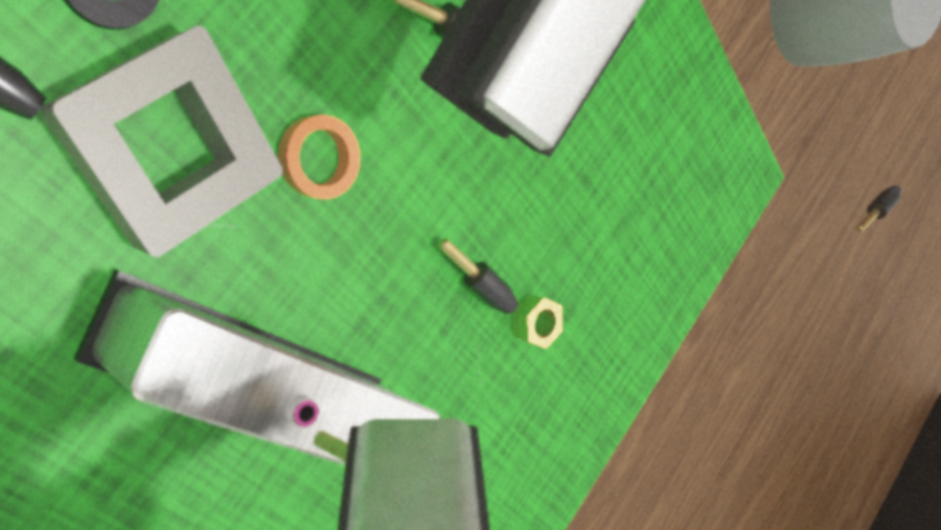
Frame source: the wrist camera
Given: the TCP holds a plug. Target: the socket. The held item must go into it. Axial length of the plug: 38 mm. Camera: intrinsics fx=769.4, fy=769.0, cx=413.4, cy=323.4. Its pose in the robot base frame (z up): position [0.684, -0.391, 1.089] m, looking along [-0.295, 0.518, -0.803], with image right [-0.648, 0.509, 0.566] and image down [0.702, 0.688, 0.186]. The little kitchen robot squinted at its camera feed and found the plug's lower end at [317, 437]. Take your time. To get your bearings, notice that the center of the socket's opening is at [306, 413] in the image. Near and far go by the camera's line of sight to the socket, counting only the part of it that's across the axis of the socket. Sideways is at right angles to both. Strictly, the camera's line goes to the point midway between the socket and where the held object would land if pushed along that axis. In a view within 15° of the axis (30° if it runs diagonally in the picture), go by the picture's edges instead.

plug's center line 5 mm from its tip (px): [334, 445]
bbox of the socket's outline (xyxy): [298, 404, 314, 422]
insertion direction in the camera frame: [-0.57, -0.19, 0.80]
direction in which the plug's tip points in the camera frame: [-0.79, -0.30, 0.54]
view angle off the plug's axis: 54 degrees
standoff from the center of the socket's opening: 9.6 mm
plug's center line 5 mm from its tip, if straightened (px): [328, 444]
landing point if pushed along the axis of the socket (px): [298, 424]
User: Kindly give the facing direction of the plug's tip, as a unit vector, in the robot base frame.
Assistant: [0.14, -0.32, -0.94]
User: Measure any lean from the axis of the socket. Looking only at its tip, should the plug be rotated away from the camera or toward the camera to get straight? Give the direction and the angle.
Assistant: Away from the camera, 20°
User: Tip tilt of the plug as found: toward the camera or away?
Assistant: As found, the tip is tilted 20° toward the camera.
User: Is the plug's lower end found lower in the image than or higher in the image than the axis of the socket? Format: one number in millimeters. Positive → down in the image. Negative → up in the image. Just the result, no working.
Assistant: 3.2
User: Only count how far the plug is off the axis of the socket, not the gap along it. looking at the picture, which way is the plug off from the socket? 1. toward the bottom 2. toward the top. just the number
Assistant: 1
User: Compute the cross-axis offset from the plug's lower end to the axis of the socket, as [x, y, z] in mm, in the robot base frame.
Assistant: [-3.1, -0.4, 0.0]
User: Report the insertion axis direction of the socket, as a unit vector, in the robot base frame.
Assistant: [0.00, 0.00, -1.00]
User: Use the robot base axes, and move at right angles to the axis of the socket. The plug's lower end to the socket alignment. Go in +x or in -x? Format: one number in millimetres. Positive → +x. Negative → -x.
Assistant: -3.1
